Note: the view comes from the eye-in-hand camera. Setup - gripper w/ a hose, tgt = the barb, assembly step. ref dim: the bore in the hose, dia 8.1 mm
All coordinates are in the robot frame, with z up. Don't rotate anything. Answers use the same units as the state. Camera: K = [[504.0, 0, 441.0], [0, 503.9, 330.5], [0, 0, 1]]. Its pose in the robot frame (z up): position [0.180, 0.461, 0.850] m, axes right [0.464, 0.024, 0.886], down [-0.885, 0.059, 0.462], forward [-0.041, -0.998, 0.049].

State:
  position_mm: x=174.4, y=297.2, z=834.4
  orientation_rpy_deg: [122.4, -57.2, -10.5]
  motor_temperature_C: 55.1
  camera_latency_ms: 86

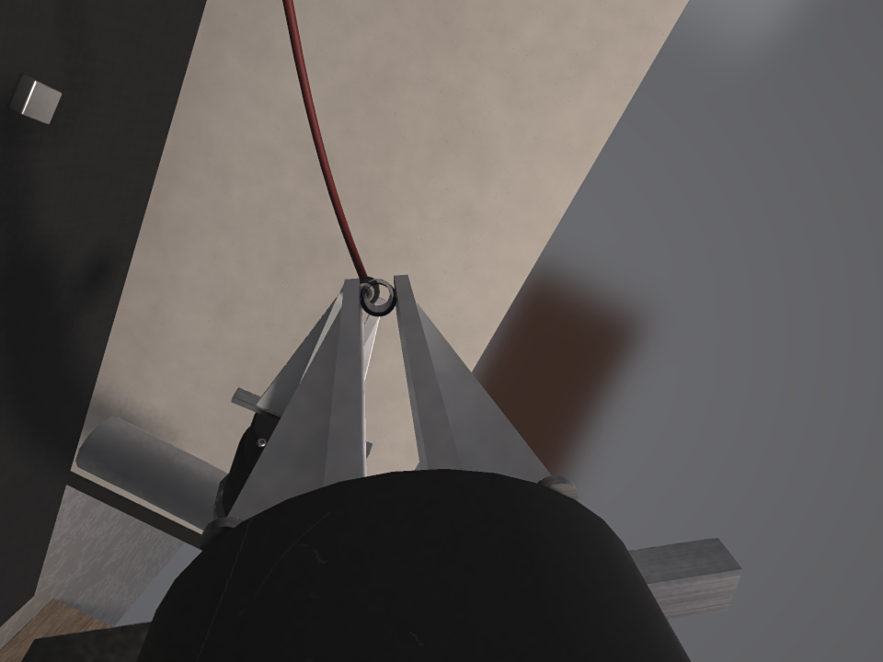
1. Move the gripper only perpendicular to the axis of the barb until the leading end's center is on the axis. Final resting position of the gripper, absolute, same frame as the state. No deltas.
x=171.4, y=297.7, z=830.0
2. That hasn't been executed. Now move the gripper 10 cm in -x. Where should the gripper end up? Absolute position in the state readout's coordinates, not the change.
x=74.4, y=297.2, z=834.4
